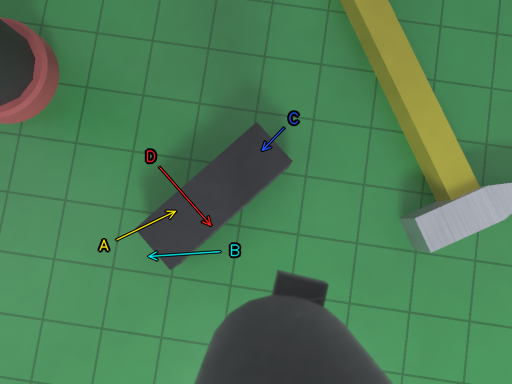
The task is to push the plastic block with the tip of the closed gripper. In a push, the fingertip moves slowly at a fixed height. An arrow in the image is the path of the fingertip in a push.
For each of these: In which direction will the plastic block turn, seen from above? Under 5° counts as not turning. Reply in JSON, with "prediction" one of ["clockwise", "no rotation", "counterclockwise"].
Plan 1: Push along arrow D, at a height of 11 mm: {"prediction": "counterclockwise"}
